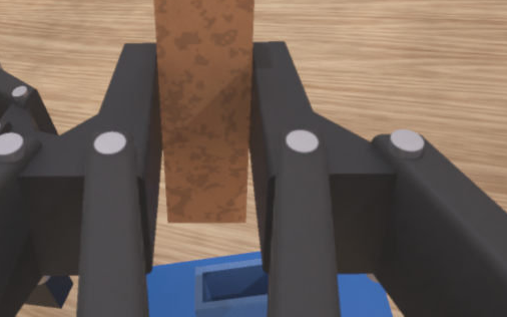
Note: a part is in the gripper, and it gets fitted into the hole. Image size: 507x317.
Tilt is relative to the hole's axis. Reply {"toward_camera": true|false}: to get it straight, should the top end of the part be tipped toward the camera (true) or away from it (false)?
{"toward_camera": false}
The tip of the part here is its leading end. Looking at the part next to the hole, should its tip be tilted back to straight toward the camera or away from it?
Its tip should be tilted back toward the camera.
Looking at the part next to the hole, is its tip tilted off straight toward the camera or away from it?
Its tip is tilted off away from the camera.
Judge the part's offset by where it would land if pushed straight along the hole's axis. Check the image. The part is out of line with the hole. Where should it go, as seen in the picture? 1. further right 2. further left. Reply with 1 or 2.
1
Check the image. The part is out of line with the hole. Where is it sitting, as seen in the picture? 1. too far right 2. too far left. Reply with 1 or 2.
2
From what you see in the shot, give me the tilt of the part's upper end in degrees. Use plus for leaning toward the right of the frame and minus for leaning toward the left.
11°
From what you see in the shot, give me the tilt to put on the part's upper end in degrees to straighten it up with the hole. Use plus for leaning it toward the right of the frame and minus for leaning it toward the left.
-11°
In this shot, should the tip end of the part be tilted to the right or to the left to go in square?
It should be tilted to the right.
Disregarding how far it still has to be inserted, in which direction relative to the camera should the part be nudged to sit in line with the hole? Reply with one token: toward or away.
toward
